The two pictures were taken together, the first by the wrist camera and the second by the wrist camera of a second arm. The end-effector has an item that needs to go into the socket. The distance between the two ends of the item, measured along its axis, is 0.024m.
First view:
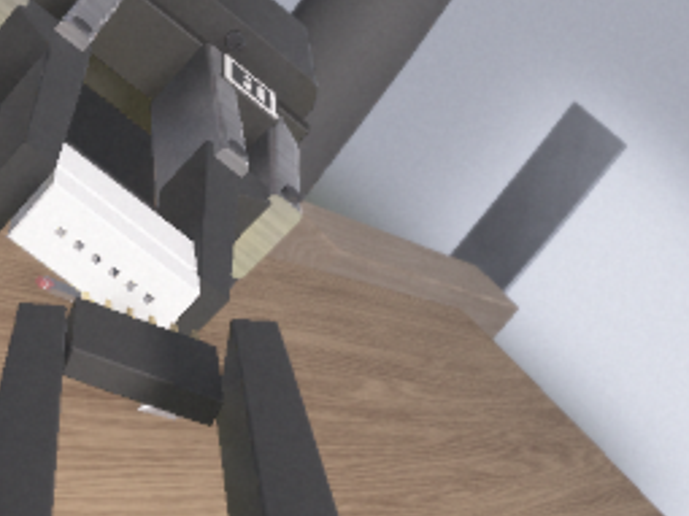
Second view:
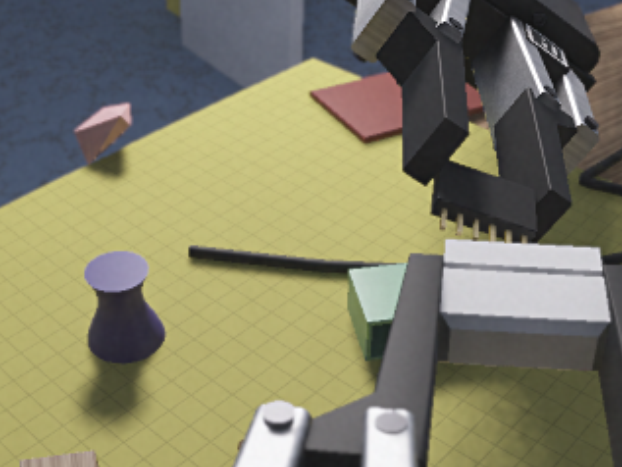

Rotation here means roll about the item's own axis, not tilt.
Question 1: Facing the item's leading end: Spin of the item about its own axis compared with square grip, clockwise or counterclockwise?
counterclockwise
